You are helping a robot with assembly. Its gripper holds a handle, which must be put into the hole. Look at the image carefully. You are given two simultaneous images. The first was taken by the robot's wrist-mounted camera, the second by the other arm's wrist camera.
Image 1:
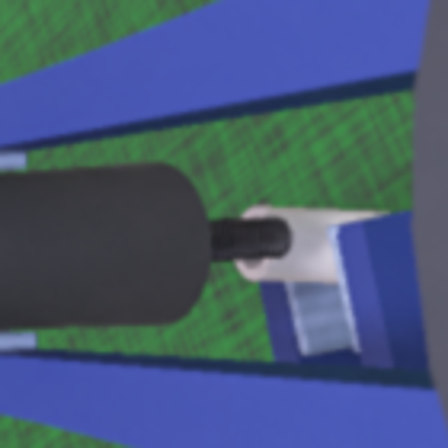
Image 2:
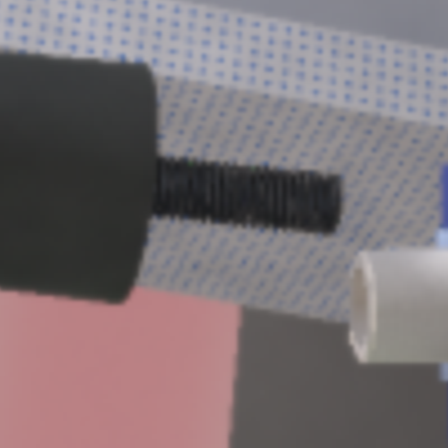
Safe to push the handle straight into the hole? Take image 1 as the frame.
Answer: Not yet. Swing the handle's tail end 5° toward the top of the picture and 7° to the far side, pivoting on its tip. Move the handle 0.9 mm toward the bottom of the picture and 9.3 mm to the far side. Then guide it straight in.

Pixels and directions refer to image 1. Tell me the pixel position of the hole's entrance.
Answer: [252, 242]

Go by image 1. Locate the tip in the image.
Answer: [278, 237]

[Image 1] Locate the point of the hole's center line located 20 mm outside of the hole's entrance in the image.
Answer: [118, 237]

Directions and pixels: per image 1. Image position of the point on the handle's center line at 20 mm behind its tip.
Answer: [149, 243]

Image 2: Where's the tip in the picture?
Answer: [334, 205]

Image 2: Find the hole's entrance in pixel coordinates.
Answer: [359, 307]

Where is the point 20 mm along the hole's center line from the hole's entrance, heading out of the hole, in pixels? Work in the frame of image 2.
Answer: [140, 312]

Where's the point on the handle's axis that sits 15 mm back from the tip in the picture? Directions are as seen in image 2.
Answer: [173, 188]

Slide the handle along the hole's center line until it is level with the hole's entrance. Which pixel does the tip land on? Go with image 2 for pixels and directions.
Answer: [357, 204]

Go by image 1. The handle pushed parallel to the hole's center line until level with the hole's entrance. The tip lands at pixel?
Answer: [292, 238]
